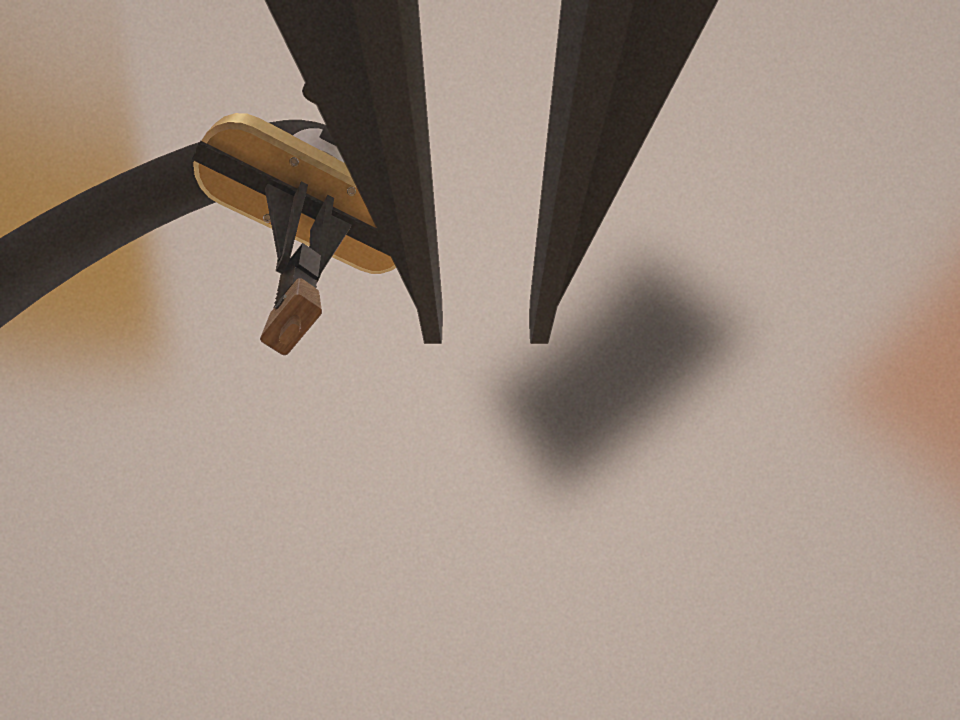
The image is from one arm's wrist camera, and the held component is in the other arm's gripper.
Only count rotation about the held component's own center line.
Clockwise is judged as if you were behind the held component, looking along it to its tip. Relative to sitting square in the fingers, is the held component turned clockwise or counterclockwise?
Counterclockwise
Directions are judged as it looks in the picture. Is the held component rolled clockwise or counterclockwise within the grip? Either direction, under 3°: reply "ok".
Clockwise
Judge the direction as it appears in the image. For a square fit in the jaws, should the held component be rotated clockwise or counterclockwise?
Counterclockwise
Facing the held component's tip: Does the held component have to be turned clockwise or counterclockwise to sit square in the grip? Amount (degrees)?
Counterclockwise, 11°
